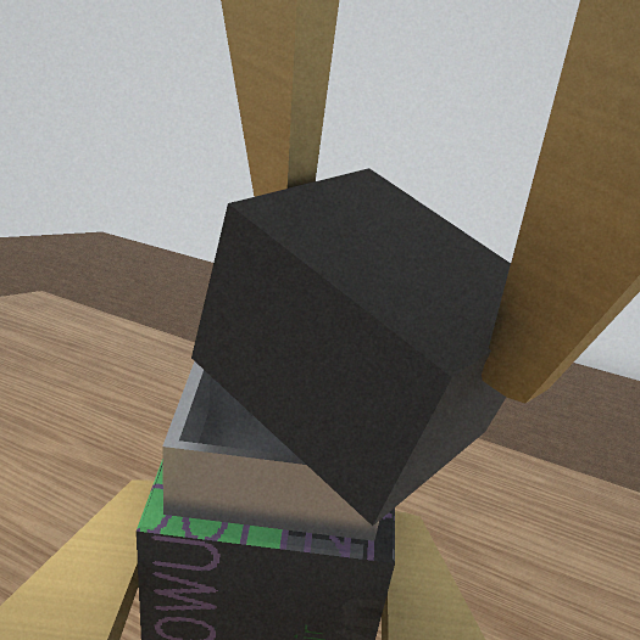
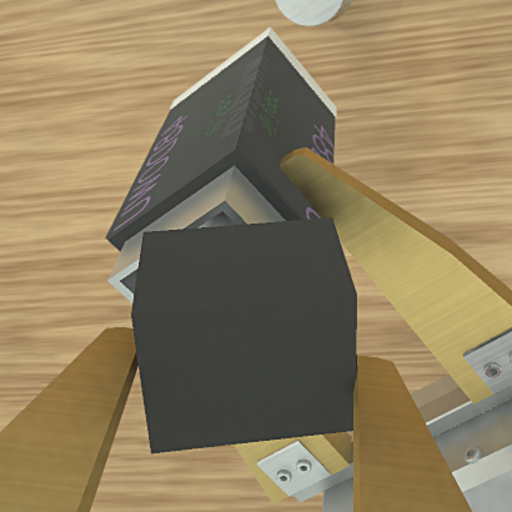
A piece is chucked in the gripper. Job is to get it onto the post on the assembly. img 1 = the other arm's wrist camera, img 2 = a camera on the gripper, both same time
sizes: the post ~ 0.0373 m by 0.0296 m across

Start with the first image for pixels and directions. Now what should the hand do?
Swing the piece's rear end 10° left and 3° away from the camera, pivoting on its leading end. Turn it 37° counterclockwise, as seen from its rear end. Shift the piece 9.5 mm left and 3.3 mm away from the camera. Then guide it straight on.

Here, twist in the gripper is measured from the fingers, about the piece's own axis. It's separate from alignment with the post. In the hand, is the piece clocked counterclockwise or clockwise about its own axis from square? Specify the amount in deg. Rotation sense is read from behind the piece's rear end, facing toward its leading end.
counterclockwise, 8°
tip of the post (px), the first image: [287, 403]
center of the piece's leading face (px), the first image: [342, 397]
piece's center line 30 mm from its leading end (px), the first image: [402, 256]
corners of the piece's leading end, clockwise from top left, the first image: [190, 359], [321, 302], [484, 432], [372, 527]
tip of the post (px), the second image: [207, 283]
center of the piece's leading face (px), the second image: [243, 288]
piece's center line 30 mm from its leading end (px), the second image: [250, 375]
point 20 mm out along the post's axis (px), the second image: [191, 340]
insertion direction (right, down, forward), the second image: [0.03, -0.49, 0.87]
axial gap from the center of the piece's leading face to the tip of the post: 5.7 mm
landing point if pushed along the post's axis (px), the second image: [246, 273]
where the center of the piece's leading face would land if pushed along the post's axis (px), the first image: [338, 422]

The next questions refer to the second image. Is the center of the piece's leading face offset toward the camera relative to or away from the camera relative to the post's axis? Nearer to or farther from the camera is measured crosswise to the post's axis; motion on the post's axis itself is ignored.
toward
